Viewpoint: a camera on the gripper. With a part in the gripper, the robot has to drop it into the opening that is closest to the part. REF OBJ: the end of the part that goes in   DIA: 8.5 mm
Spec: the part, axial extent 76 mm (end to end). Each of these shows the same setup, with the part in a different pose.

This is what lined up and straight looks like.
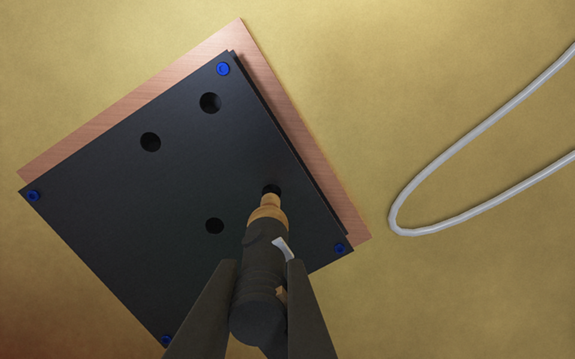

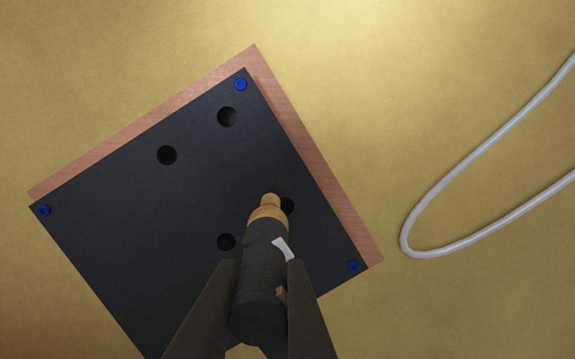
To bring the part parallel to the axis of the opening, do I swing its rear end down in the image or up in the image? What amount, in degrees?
10° up
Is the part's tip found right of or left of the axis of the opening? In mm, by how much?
6 mm left
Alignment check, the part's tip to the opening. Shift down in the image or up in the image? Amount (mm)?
5 mm down

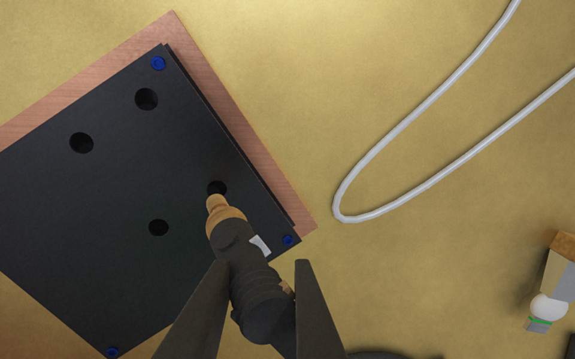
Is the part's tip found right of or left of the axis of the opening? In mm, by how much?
0 mm
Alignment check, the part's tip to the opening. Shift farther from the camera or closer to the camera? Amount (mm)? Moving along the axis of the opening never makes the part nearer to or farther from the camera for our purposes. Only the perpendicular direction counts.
1 mm closer

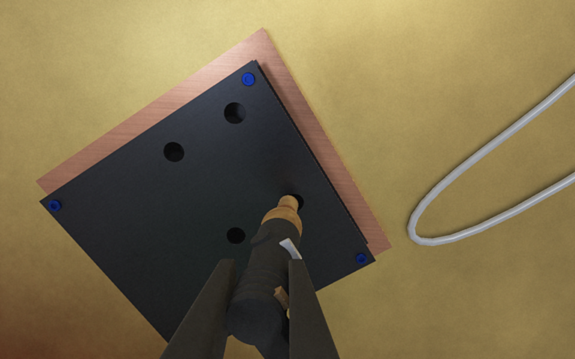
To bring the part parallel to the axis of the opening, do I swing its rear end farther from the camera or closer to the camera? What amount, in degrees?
0°
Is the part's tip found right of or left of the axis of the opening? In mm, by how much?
2 mm left
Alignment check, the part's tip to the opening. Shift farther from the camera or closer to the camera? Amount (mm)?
3 mm farther

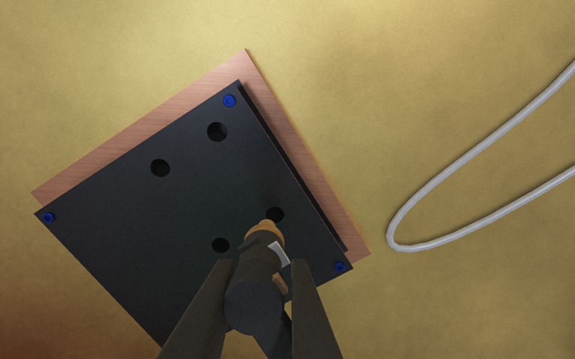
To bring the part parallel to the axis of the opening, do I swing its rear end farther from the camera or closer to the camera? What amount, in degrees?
13° farther
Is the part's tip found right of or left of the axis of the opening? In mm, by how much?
3 mm left
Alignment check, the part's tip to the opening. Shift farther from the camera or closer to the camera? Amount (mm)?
1 mm farther

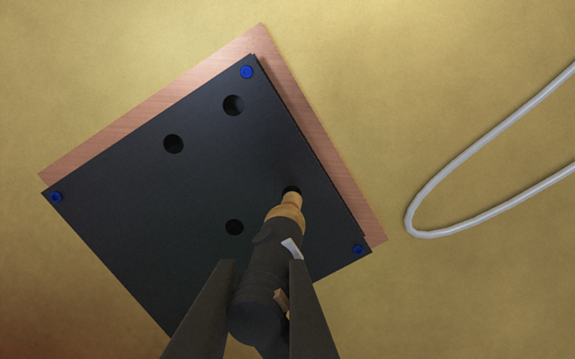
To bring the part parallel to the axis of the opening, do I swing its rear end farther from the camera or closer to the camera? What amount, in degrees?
2° closer
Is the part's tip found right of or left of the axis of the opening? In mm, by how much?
1 mm right
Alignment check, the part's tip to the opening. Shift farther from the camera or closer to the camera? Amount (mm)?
2 mm farther

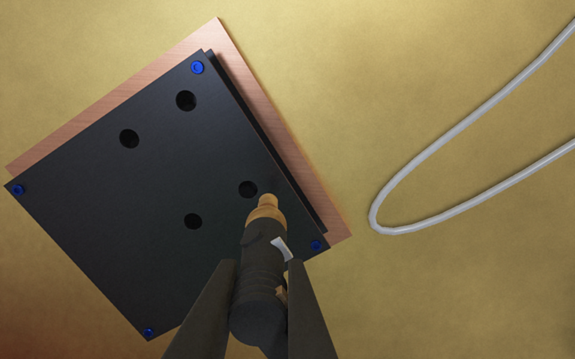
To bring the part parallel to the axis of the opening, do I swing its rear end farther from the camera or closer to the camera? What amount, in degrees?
1° farther
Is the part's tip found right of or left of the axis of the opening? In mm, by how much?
10 mm right
